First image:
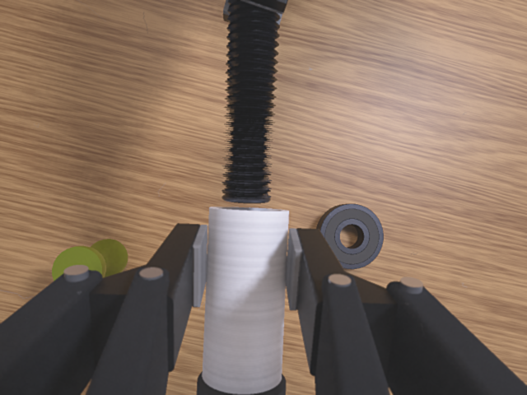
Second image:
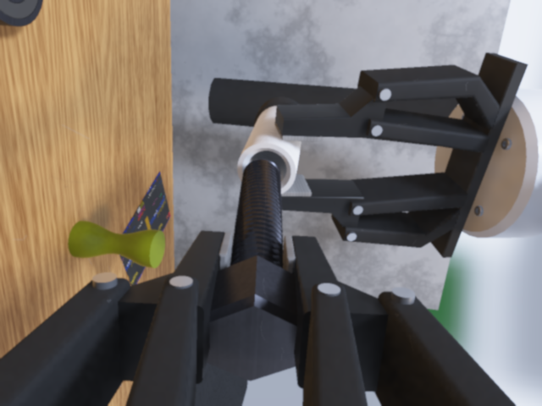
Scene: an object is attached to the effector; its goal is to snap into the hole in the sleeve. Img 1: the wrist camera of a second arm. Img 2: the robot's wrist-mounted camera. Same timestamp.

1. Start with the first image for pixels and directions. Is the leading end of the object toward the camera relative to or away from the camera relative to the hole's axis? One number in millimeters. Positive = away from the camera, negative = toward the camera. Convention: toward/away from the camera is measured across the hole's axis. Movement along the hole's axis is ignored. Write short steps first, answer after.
The first image: leading end at (246, 200), hole at (249, 209)
The second image: leading end at (261, 175), hole at (266, 170)
Let g be the gap along the axis, d the offset away from the first image's camera, and s the offset to the right in the first image
s ≈ -1.1 mm
In the first image it looks 2.7 mm out along the axis: 1.0 g + 0.04 d = 2.7
In the second image it looks -1.4 mm across the axis (right is positive): -0.98 d - 0.18 s = -1.4
Solving: g = 2.6 mm, d = 1.6 mm
Answer: 1.6
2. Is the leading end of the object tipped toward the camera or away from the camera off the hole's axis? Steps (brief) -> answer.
If it were straight, the object would be seen about 89° from end-on
It's seen about 82° from end-on
Its rear end leans 89 - 82 = 7° toward the camera, so its leading end points away from the camera
Answer: Away
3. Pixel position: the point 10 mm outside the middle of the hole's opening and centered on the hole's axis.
(250, 176)
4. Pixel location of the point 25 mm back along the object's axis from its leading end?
(249, 119)
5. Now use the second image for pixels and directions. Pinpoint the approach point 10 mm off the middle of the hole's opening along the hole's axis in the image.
(263, 181)
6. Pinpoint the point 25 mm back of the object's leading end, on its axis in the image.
(259, 206)
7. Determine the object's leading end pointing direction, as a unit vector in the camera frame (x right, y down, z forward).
[0.01, -0.51, 0.86]
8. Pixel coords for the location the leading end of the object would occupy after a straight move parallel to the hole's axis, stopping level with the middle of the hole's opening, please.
(262, 172)
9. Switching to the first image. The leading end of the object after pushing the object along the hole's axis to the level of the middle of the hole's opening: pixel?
(245, 208)
